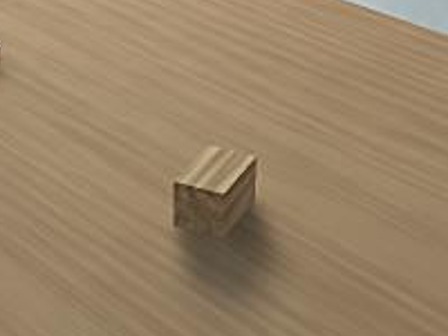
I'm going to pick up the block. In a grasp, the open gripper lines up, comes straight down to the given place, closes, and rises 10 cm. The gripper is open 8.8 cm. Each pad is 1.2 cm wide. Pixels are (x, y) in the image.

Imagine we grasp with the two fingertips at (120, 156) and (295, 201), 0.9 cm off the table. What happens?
It's held firmly, and lifts cleanly.
